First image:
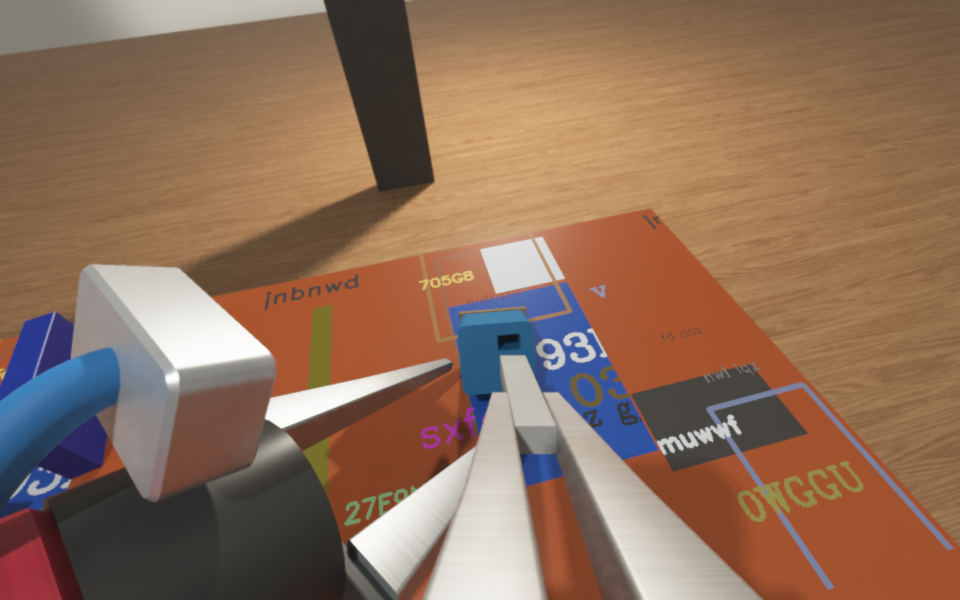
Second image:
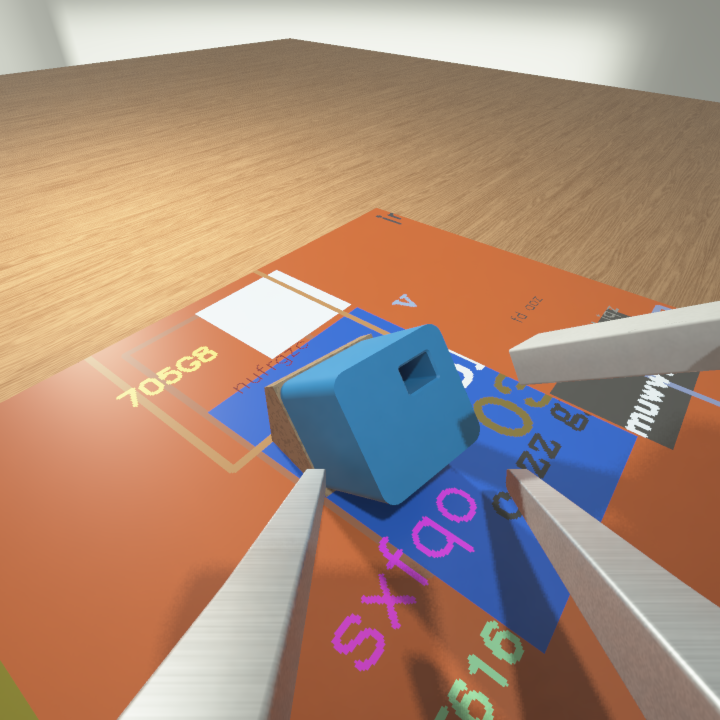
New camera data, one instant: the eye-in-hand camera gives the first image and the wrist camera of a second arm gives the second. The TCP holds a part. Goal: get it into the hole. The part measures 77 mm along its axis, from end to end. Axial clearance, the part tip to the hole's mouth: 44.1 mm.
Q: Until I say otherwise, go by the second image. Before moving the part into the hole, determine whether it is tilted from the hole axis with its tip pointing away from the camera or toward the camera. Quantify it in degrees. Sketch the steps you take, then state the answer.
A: If it were straight, the part would be seen about 52° from end-on
It's seen about 53° from end-on
Its tail end leans 53 - 52 = 1° away from the camera, so its tip points toward the camera
Answer: 1 deg toward

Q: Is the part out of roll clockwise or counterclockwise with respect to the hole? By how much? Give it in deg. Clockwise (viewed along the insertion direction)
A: 5 deg clockwise

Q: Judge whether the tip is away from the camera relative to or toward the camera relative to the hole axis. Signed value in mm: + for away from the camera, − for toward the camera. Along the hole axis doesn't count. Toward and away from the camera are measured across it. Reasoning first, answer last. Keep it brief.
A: The second image: tip at [530, 358], hole at [419, 372]
The first image: tip at [512, 364], hole at [509, 342]
Let g be the gap along the axis, d the offset away from the second image's camera, and s the offset downward in the second image
s ≈ 0.0 mm
In the second image it looks 26.9 mm out along the axis: 0.63 g + 0.77 d = 26.9
In the first image it looks -1.2 mm across the axis (right is positive): 0.85 d - 0.52 s = -1.2
Solving: g = 44.4 mm, d = -1.4 mm
Answer: -1.4

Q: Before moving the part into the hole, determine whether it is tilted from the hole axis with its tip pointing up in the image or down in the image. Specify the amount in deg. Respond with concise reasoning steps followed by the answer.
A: Tip at [530, 358]
30 mm back along its center line: [661, 341]
If it were straight, that would be at [660, 342]
The difference has a component of 0.8 px up in the image
At about 5.27 px/mm, that's 0.8 / 5.27 = 0.2 mm
Its tail end leans asin(0.2 / 30) = 0° that way
Answer: 0 deg

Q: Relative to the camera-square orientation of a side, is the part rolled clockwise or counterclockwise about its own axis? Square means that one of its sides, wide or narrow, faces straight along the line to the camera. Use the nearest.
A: Counterclockwise
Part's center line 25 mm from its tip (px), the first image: [517, 381]
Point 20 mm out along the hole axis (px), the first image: [511, 351]
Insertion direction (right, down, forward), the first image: [0.00, -0.14, 0.99]
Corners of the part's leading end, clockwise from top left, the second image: [508, 350], [539, 332], [550, 366], [520, 386]
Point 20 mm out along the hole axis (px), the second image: [463, 367]
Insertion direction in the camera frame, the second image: [-0.53, 0.11, 0.84]
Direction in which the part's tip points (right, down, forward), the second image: [-0.54, 0.11, 0.83]
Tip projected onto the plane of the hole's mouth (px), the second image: [416, 373]
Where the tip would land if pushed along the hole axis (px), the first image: [507, 342]

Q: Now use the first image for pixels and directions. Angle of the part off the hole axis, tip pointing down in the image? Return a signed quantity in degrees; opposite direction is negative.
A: 0
